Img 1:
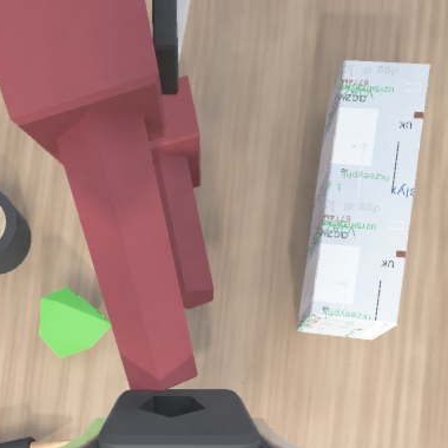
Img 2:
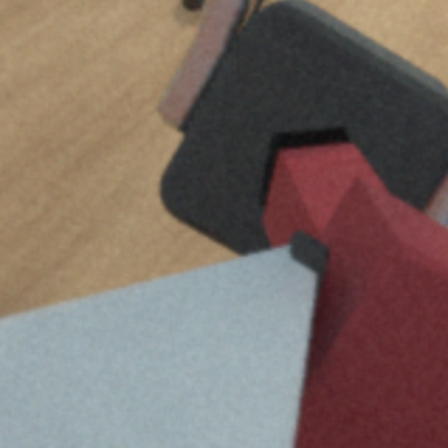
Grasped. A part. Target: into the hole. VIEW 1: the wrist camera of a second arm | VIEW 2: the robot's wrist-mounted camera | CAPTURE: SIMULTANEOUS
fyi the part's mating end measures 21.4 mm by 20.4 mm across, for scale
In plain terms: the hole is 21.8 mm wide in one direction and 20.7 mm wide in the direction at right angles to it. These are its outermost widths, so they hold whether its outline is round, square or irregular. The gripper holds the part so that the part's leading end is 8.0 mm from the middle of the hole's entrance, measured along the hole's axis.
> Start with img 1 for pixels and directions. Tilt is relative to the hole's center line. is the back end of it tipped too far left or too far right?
left
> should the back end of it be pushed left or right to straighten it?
right
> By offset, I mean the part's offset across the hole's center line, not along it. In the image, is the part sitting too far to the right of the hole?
No
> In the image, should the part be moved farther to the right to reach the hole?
Yes
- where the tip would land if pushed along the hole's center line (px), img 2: (322, 187)
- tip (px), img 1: (164, 380)
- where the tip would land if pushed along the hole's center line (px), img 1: (165, 404)
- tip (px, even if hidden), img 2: (319, 195)
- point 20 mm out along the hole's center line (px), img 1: (171, 342)
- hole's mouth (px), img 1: (171, 405)
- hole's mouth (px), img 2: (313, 179)
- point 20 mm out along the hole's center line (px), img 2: (306, 199)
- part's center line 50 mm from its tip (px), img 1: (118, 199)
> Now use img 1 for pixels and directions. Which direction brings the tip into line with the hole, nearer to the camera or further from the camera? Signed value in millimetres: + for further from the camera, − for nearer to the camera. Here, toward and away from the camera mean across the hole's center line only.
-0.5
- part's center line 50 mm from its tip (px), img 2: (371, 291)
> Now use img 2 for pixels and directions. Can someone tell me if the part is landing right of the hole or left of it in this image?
It's landing right of it.
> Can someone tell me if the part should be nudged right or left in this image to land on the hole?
It should be nudged left.
